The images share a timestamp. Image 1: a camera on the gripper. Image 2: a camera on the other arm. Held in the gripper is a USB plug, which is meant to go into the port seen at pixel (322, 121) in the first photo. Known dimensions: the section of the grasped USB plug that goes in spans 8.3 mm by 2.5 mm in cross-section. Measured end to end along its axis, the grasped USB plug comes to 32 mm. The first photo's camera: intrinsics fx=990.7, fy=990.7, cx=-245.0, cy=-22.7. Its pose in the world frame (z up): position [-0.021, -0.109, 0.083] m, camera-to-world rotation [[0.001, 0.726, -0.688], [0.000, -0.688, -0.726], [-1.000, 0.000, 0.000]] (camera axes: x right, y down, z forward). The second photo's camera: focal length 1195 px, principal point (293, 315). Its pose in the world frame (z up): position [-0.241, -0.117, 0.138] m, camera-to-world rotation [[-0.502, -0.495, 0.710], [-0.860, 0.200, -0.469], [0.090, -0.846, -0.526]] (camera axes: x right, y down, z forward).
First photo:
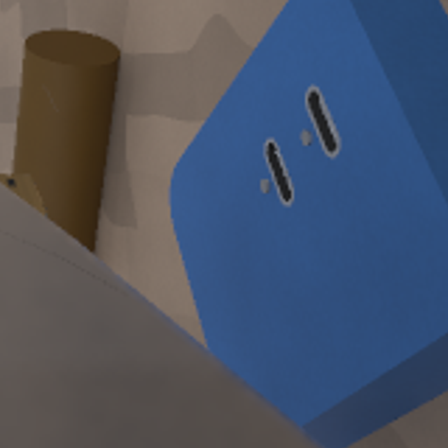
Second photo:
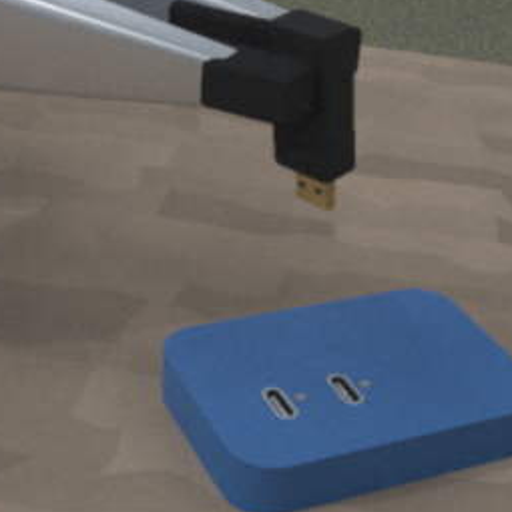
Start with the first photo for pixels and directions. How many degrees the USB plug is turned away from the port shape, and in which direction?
20.4° counterclockwise
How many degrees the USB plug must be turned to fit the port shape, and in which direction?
20.4° clockwise
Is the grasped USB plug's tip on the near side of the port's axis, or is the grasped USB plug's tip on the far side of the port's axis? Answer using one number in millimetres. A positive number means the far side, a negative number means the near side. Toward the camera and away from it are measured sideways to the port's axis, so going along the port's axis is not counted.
+3
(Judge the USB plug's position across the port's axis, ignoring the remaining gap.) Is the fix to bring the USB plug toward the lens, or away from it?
Toward the lens, 3 mm.
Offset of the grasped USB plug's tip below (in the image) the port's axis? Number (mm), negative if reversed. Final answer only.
+10
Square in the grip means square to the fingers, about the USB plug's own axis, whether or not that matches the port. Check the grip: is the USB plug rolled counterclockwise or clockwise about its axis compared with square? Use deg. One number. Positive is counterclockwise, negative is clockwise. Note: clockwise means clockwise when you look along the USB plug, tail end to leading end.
-20.2
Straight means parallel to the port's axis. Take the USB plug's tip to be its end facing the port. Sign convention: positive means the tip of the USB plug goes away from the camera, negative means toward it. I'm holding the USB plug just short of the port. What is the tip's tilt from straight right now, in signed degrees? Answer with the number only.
7.2
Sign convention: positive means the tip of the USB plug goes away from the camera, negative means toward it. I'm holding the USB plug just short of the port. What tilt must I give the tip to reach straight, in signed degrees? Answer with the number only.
-7.2
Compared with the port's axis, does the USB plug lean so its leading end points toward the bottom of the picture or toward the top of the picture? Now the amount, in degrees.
down, 3.7°
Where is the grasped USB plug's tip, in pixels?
(37, 201)
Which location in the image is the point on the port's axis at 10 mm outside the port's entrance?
(243, 121)
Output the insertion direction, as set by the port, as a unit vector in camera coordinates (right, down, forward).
[1.00, 0.00, 0.00]
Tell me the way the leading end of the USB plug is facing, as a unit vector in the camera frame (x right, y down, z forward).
[0.99, 0.09, 0.11]
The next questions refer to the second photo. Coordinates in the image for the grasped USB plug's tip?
(315, 202)
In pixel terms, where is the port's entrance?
(279, 403)
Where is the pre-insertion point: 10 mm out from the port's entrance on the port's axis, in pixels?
(284, 357)
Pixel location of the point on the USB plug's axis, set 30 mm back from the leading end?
(310, 36)
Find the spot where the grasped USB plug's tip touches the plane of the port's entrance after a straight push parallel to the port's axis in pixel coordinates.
(296, 373)
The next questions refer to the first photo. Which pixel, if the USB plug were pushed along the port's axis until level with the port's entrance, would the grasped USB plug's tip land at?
(319, 201)
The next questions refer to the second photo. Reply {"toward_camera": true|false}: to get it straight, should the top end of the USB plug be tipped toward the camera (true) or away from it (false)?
{"toward_camera": false}
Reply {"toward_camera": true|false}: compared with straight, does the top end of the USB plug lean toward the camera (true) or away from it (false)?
{"toward_camera": true}
